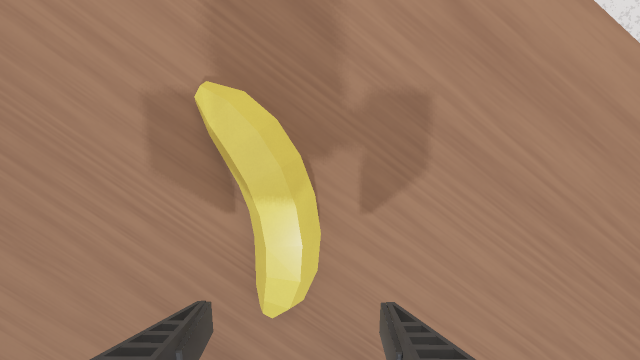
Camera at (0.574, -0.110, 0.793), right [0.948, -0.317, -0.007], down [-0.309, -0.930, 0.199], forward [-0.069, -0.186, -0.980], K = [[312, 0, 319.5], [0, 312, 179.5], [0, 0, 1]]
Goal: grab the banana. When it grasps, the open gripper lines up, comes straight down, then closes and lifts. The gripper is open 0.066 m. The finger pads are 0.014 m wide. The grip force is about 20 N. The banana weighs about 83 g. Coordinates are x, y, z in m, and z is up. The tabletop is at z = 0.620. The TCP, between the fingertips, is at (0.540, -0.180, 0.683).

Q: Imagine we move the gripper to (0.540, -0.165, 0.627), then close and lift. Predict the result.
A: It's held firmly, and lifts cleanly.
